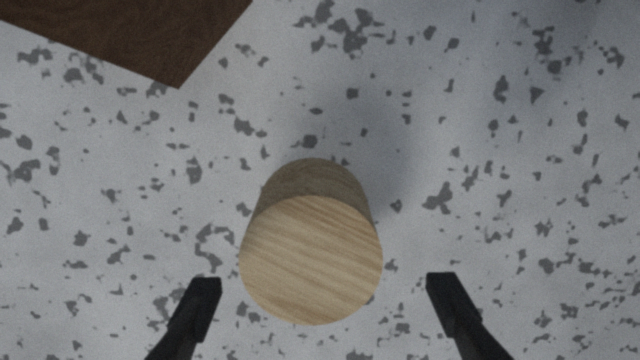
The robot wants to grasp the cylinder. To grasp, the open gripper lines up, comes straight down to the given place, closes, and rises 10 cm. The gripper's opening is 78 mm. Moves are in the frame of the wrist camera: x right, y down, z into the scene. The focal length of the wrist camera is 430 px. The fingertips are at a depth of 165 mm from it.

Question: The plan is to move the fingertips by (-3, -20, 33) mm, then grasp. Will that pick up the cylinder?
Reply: Yes.

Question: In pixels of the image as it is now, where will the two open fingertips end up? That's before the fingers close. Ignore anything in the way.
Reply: (232, 224) and (401, 220)

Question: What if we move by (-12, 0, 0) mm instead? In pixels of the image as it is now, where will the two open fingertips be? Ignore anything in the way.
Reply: (190, 285) and (392, 280)

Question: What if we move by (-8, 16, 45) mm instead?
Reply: (226, 295) and (385, 292)
